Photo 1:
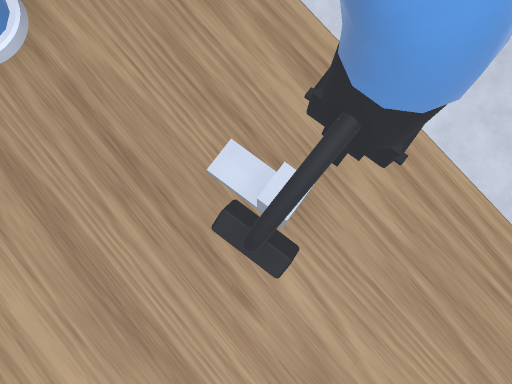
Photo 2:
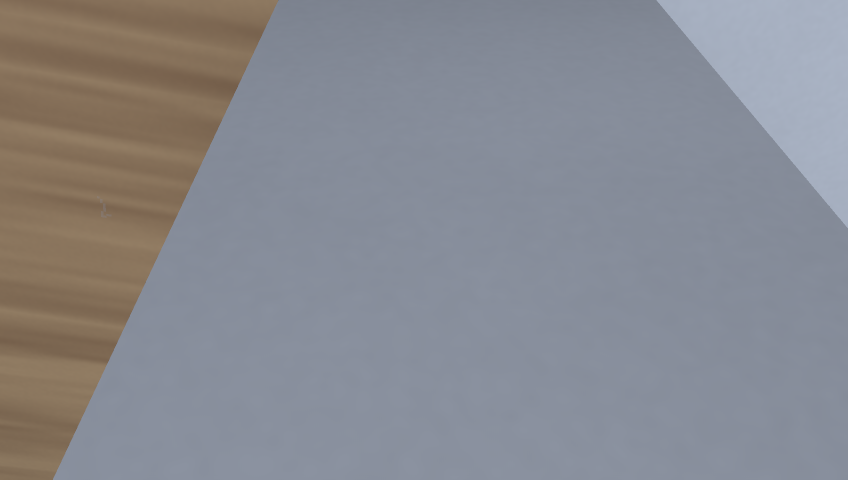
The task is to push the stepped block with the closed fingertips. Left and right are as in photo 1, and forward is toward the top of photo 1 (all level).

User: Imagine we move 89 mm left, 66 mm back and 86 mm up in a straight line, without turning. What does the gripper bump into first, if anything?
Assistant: The stepped block
